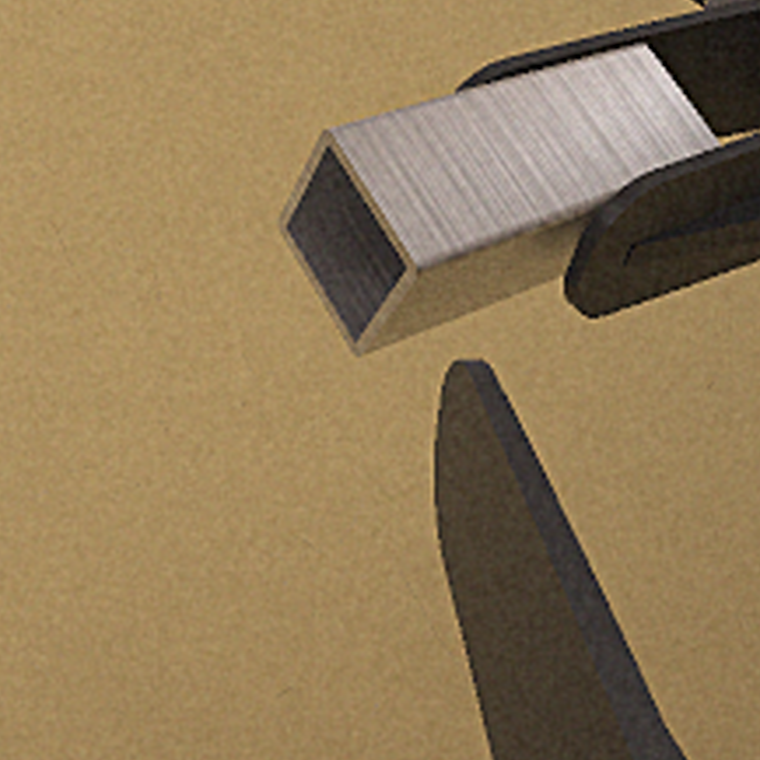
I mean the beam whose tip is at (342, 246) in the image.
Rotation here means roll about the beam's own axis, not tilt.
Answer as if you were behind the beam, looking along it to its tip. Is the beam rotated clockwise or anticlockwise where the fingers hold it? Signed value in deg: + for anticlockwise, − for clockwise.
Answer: 19
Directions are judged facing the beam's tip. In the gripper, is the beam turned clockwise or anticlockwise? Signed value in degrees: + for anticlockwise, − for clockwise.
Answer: -19
